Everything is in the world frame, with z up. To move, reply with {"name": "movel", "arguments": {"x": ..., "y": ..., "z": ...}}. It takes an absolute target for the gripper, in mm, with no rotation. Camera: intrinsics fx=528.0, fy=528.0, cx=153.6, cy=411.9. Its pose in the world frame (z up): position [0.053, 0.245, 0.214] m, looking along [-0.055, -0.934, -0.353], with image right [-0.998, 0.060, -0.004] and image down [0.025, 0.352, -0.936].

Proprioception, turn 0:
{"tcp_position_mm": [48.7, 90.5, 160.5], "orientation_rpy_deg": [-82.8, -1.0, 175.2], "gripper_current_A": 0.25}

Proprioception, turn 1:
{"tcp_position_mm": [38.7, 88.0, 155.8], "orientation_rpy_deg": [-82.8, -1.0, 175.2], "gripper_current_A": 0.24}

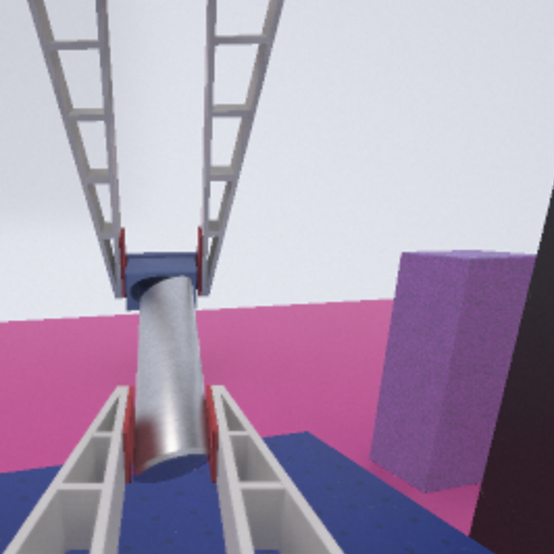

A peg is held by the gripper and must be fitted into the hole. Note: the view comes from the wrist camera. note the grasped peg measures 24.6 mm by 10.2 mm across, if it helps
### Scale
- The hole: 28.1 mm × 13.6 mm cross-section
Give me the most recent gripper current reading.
0.24 A
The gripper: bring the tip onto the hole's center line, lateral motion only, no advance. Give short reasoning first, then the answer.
Now at [38.7, 88.0, 155.8]
Move by [1.8, -0.3, -1.2]
x: 38.7 + 1.8 = 40.5
y: 88.0 - 0.3 = 87.7
z: 155.8 - 1.2 = 154.6
=> {"name": "movel", "arguments": {"x": 40.5, "y": 87.7, "z": 154.6}}
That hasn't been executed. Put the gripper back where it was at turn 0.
{"name": "movel", "arguments": {"x": 48.7, "y": 90.5, "z": 160.5}}
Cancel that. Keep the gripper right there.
{"name": "movel", "arguments": {"x": 38.7, "y": 88.0, "z": 155.8}}
